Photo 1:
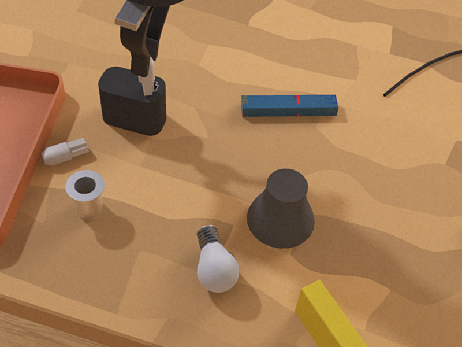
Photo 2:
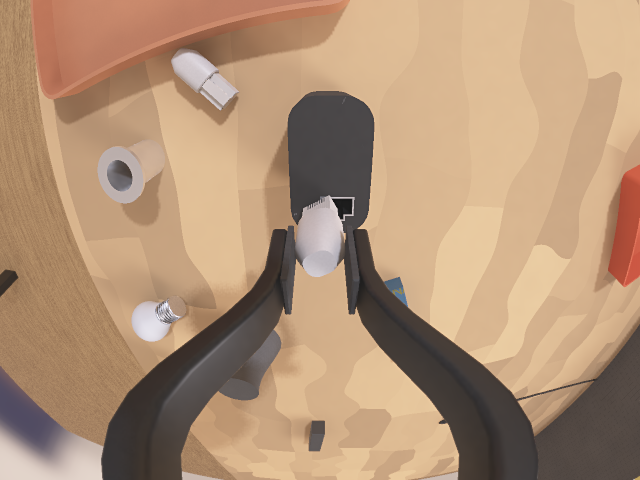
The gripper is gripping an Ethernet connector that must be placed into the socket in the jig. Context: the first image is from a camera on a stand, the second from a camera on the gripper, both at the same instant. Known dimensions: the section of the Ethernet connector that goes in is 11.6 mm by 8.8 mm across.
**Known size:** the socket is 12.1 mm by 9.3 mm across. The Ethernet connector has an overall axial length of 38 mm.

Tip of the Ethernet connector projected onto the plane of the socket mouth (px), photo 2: (320, 206)
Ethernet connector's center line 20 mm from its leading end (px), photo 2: (320, 233)
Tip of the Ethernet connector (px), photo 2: (320, 208)
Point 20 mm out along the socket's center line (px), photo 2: (340, 231)
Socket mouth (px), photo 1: (150, 86)
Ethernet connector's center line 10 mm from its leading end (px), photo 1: (146, 82)
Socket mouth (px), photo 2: (337, 206)
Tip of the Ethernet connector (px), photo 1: (147, 90)
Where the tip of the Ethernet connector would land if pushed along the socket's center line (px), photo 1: (147, 91)

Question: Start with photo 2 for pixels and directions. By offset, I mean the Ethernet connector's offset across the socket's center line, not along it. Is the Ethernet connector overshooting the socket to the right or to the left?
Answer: left
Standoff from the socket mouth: 1.7 mm

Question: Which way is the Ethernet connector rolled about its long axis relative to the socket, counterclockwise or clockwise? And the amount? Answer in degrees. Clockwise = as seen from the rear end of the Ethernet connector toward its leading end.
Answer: 29° counterclockwise

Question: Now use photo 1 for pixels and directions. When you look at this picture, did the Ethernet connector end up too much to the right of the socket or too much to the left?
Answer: left

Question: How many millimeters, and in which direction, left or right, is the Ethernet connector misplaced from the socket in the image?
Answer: 2.6 mm, left
